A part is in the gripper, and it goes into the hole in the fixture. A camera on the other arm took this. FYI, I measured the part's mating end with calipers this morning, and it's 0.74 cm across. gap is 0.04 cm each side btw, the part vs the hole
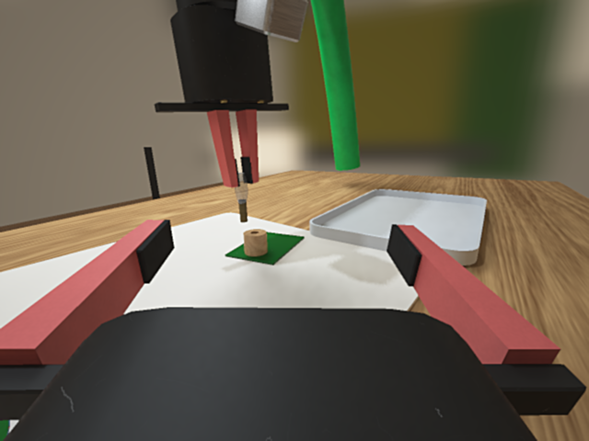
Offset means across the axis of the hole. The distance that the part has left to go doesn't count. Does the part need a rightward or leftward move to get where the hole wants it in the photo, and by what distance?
Rightward, 9 mm

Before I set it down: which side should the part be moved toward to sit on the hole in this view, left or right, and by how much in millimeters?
Right, 9 millimeters

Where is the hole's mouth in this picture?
(254, 232)

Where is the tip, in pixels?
(244, 221)

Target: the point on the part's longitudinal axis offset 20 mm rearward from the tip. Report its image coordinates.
(242, 201)

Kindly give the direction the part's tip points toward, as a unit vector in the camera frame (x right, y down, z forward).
[0.03, 0.96, 0.29]

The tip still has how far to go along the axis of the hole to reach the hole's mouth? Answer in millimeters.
12 mm

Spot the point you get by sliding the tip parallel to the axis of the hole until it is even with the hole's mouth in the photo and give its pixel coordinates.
(245, 233)

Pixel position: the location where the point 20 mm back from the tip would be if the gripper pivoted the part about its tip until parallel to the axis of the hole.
(242, 201)

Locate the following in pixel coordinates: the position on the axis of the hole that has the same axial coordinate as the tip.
(254, 220)
